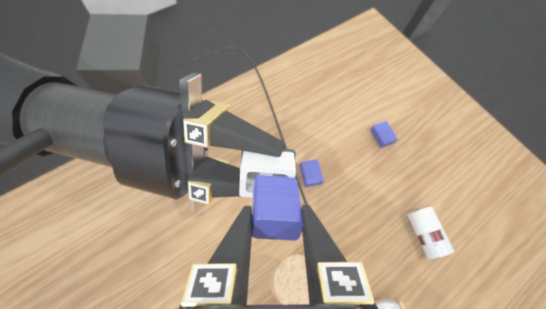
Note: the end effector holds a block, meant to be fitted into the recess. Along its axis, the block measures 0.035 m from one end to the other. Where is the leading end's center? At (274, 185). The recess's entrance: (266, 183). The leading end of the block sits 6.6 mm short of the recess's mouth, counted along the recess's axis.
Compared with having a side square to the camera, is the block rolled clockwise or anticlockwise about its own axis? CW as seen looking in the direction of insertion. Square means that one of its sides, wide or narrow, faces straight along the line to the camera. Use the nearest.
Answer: clockwise

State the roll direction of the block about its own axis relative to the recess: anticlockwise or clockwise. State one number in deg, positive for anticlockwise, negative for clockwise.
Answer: -2.5
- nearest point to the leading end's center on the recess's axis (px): (266, 190)

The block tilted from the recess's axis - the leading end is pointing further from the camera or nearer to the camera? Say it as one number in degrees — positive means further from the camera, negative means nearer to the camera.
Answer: -5.0

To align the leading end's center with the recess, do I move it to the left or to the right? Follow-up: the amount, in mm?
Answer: 5 mm left
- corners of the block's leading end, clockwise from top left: (255, 174), (297, 177), (292, 196), (252, 193)
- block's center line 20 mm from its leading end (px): (276, 209)

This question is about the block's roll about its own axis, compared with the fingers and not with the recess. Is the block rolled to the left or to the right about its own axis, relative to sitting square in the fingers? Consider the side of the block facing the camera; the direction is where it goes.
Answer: right
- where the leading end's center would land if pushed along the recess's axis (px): (274, 179)

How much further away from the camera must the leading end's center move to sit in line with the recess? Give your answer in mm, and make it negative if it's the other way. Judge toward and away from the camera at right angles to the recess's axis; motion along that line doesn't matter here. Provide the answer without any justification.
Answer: 3
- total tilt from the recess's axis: 5.7°
